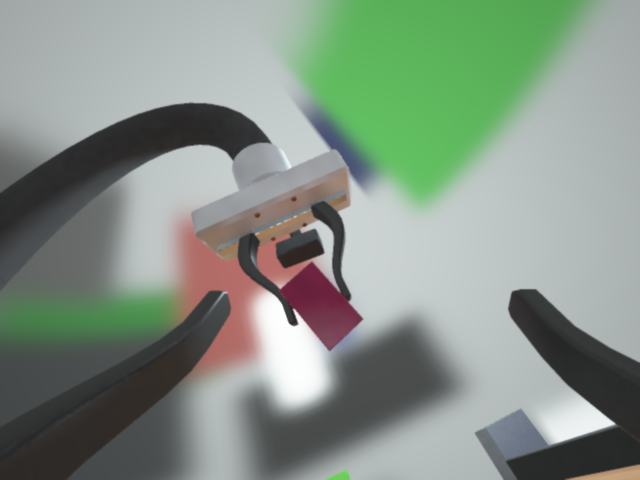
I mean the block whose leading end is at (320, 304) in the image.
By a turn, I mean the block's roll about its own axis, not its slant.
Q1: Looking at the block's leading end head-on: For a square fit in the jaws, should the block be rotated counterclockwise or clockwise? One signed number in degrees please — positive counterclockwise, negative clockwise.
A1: -17

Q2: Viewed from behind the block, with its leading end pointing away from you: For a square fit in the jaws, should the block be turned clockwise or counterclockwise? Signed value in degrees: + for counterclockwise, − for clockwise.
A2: +17
